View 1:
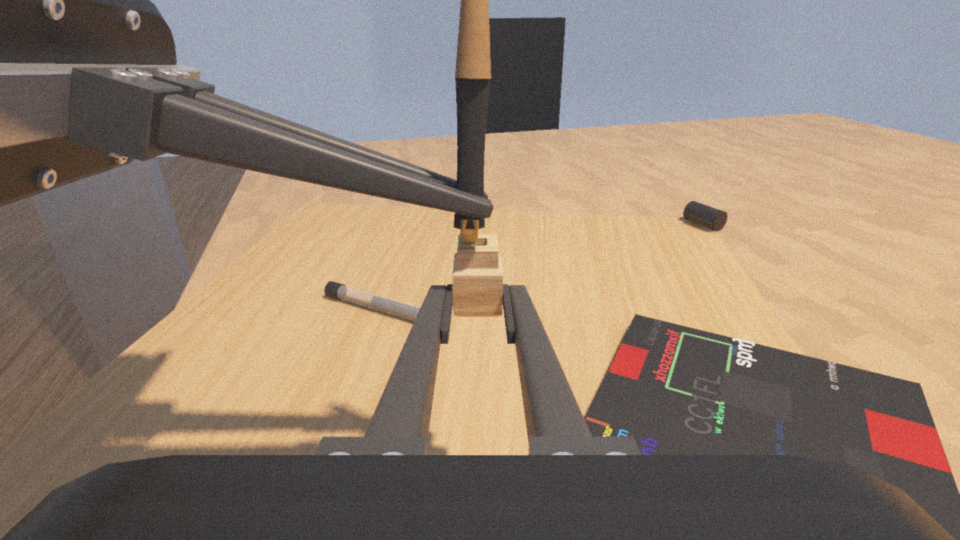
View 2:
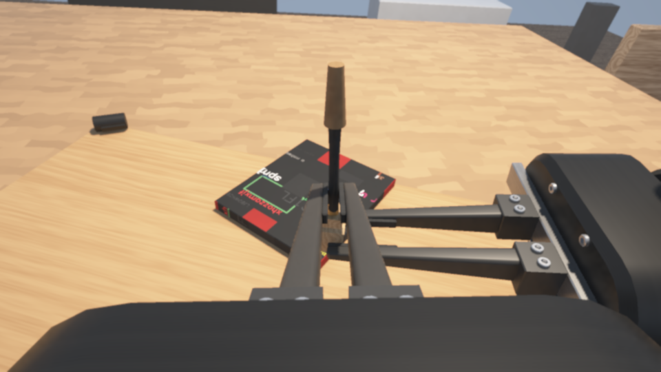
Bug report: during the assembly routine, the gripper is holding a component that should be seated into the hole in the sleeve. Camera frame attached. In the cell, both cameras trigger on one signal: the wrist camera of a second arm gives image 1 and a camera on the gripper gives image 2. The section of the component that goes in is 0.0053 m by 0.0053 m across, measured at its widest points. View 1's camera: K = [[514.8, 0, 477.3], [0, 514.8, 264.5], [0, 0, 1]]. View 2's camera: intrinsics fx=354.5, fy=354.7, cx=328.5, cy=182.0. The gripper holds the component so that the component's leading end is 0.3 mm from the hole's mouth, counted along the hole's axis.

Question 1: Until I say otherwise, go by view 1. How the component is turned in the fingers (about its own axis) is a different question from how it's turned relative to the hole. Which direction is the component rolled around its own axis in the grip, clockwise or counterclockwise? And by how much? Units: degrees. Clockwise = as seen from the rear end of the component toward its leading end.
0 degrees
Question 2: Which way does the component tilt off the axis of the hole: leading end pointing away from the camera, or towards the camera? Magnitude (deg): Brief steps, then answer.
If it were straight, the component would be seen about 66° from end-on
It's seen about 70° from end-on
Its rear end leans 70 - 66 = 4° away from the camera, so its leading end points towards the camera
Final answer: Towards, 4 degrees
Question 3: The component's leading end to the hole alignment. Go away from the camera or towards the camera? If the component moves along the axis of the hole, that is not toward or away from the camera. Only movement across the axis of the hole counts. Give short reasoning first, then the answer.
View 1: leading end at (468, 242), hole at (477, 241)
View 2: leading end at (333, 213), hole at (331, 209)
Let g be the gap along the axis, d the offset away from view 1's camera, and s the offset to the right in view 1
s ≈ -2.8 mm
In view 1 it looks -0.3 mm out along the axis: 0.91 g + 0.41 d = -0.3
In view 2 it looks 1.1 mm across the axis (right is positive): -1.0 d + 0.02 s = 1.1
Solving: g = 0.2 mm, d = -1.2 mm
Final answer: Away
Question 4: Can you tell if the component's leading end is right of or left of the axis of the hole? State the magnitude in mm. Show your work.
Leading end at (468, 242), hole at (477, 241)
Gap along the axis ≈ 0.3 mm
Pushed straight in, it lands at (468, 243)
Its miss has a component of 9.0 px left
Scale that way ≈ 3.19 px/mm
Offset = 9.0 / 3.19 = 2.8 mm
Final answer: Left, 2.8 mm
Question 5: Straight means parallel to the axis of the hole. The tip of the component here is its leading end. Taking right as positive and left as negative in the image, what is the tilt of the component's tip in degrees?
-2°
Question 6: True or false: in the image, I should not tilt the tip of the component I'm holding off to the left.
True
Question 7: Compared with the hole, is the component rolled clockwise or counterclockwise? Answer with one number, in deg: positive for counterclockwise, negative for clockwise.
+7
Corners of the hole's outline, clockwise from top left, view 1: (468, 237), (487, 237), (487, 245), (468, 245)
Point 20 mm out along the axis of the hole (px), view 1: (477, 180)
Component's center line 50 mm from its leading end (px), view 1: (472, 71)
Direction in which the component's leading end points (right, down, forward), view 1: [-0.03, 0.92, 0.38]
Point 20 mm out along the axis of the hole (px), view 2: (334, 177)
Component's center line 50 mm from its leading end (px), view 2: (335, 120)
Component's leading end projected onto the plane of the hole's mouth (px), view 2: (333, 214)
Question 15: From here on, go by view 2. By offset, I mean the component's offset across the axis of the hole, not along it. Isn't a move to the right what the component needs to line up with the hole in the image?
No
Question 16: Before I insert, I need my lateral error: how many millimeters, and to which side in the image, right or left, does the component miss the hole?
1.2 mm, right
